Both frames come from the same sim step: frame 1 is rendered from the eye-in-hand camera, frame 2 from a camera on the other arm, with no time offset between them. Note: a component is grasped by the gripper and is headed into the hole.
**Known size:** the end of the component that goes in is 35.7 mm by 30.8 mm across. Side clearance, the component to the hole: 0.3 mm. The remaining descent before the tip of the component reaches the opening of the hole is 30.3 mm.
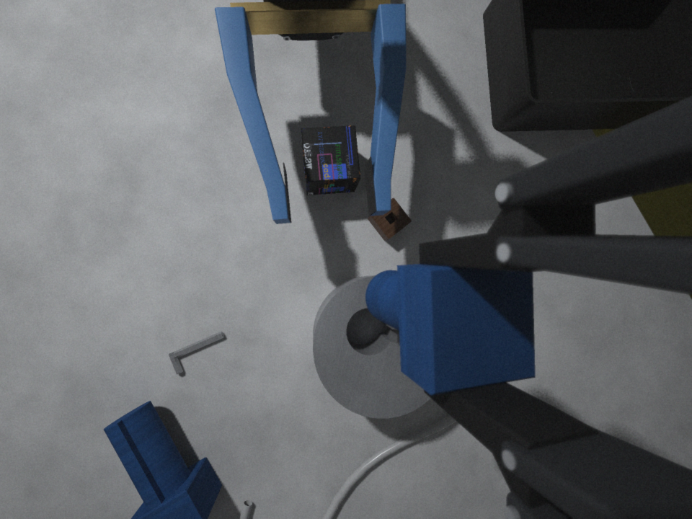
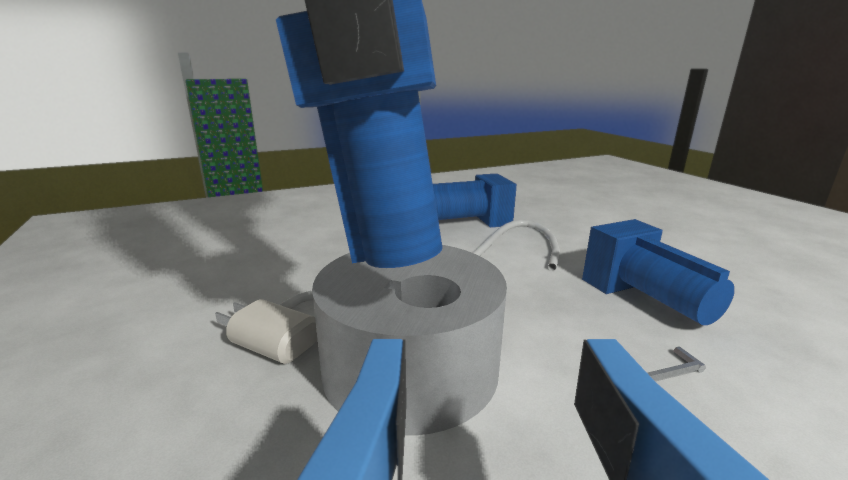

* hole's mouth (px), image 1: (369, 331)
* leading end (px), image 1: (390, 296)
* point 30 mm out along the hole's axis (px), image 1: (377, 339)
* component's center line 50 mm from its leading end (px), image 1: (433, 309)
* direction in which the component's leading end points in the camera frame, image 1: [-0.27, -0.02, 0.96]
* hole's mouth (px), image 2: (427, 290)
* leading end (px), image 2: (404, 252)
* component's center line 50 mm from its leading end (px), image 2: (380, 123)
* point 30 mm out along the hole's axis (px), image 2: (428, 231)
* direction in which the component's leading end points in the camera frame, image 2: [0.16, 0.94, 0.30]
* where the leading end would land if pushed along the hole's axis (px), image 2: (404, 318)
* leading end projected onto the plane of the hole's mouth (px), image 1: (380, 293)

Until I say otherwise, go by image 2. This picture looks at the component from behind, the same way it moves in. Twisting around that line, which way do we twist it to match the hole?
Clockwise.

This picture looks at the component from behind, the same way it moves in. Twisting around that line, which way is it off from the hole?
Counterclockwise.

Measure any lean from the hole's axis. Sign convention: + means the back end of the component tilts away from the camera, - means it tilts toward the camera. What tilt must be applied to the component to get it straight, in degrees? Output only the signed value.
-5

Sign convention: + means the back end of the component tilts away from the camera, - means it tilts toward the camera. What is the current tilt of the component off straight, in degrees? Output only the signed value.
+5

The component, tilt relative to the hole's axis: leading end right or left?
right

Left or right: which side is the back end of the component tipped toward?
Left

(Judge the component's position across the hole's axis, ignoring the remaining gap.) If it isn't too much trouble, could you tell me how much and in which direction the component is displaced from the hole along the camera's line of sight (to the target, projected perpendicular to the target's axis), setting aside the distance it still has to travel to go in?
24 mm toward the camera

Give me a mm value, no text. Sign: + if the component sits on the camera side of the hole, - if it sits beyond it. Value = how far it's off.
24
